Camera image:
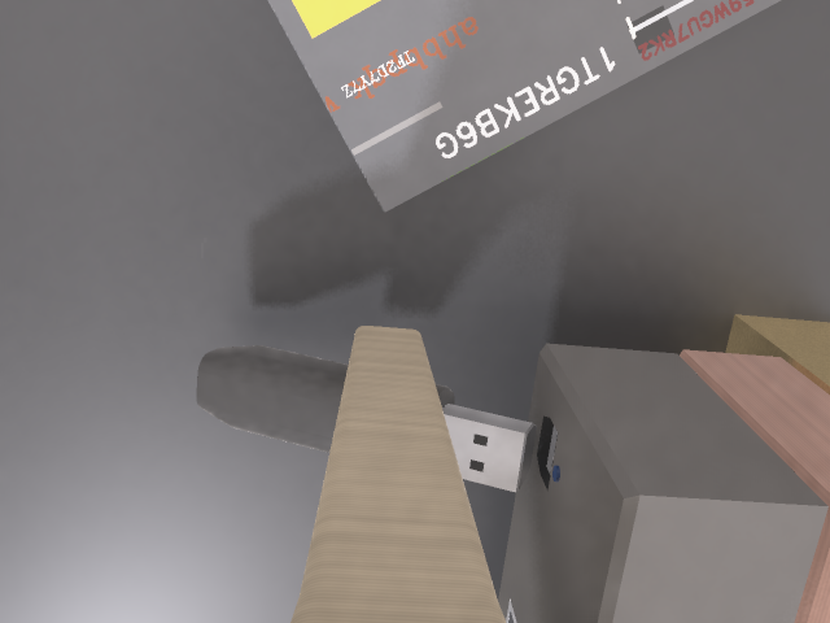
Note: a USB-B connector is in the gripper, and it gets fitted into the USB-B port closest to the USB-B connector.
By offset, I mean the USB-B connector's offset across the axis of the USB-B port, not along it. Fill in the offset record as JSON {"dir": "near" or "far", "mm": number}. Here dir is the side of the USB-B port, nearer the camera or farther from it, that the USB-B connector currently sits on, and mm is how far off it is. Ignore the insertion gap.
{"dir": "near", "mm": 1.4}
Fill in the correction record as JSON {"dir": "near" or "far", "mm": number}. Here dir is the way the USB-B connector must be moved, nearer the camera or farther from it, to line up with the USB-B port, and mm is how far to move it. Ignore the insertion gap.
{"dir": "far", "mm": 1.4}
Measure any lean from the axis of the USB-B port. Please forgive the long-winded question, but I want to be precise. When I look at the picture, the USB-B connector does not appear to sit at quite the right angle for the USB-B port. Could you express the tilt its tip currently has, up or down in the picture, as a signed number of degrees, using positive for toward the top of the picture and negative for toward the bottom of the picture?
-10°
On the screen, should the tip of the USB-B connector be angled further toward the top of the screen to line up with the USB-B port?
Yes
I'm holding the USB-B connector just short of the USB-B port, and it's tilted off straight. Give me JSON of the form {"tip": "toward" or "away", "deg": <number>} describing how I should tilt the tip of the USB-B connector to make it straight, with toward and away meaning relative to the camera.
{"tip": "away", "deg": 23}
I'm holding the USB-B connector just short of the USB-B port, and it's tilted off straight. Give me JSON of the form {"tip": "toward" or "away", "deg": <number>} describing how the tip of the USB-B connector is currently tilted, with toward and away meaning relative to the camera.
{"tip": "toward", "deg": 23}
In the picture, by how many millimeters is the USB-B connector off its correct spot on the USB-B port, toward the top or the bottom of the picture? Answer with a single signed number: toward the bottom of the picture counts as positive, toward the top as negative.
+0.8 mm
